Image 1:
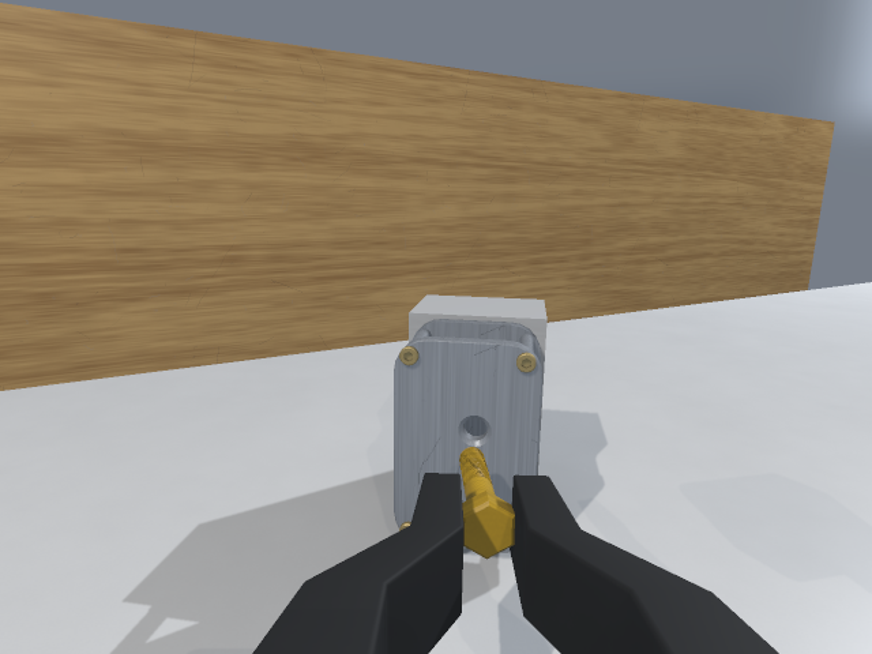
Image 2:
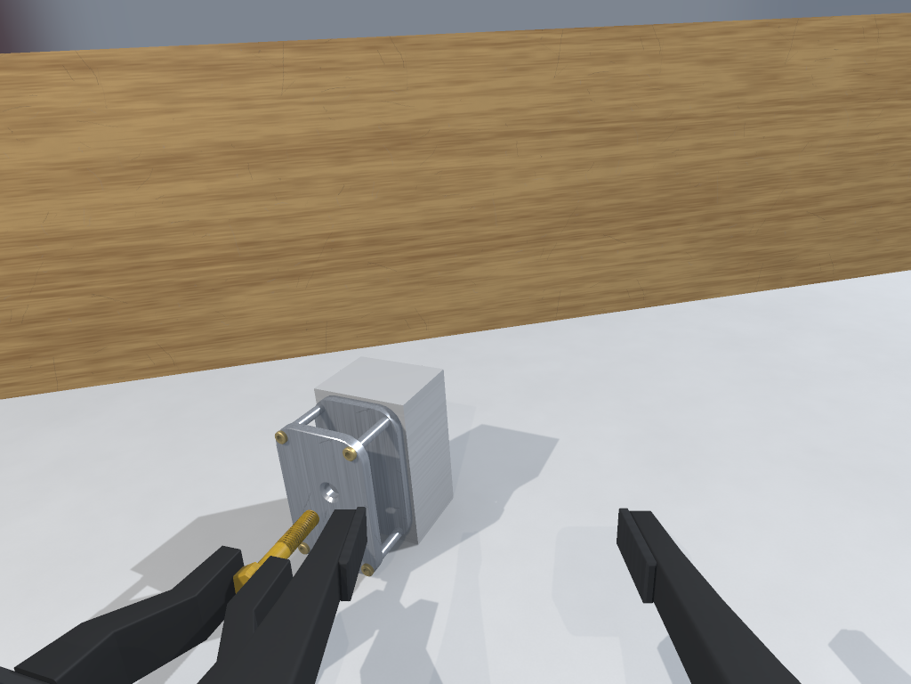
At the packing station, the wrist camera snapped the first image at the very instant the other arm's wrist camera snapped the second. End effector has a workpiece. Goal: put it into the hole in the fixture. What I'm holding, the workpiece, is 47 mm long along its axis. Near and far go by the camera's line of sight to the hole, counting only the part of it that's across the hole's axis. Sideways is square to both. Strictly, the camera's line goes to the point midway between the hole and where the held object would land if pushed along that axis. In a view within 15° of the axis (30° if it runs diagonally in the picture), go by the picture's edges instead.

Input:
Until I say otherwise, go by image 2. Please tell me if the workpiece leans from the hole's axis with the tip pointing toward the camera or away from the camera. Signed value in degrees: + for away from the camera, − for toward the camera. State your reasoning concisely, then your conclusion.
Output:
If it were straight, the workpiece would be seen about 56° from end-on
It's seen about 45° from end-on
Its rear end leans 56 - 45 = 11° toward the camera, so its tip points away from the camera
=> 11
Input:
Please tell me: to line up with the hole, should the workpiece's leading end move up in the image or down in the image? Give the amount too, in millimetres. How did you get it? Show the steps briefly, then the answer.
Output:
Tip at (311, 517), hole at (329, 492)
Gap along the axis ≈ 14.0 mm
Pushed straight in, it lands at (331, 498)
Its miss has a component of 5.4 px down in the image
Scale that way ≈ 2.17 px/mm
Offset = 5.4 / 2.17 = 2.5 mm
=> 2.5 mm up
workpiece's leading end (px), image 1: (471, 458)
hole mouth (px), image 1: (474, 431)
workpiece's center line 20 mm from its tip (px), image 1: (477, 484)
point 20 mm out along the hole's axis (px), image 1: (468, 457)
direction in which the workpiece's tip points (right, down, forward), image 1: [-0.01, -0.12, 0.99]
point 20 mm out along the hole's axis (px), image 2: (301, 519)
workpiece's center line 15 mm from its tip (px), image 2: (293, 537)
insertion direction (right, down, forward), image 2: [0.44, -0.37, 0.82]
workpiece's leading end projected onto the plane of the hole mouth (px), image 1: (475, 439)
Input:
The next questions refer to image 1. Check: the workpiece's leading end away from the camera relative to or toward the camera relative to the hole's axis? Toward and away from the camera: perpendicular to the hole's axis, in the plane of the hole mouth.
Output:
away
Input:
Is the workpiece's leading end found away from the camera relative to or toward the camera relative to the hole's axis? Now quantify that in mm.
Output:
3.0 mm away
